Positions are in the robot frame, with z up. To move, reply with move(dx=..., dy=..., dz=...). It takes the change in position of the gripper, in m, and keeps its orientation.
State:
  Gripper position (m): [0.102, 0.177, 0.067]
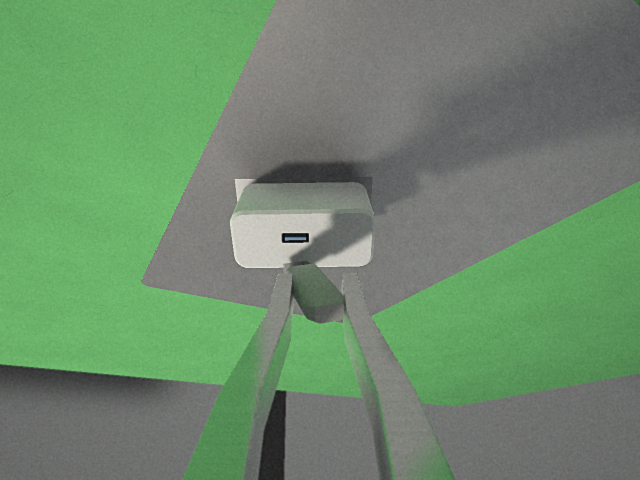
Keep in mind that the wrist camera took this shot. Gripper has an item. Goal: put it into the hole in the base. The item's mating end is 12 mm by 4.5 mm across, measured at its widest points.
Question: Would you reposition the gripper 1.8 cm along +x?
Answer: move(dx=0.018, dy=0.000, dz=0.000)
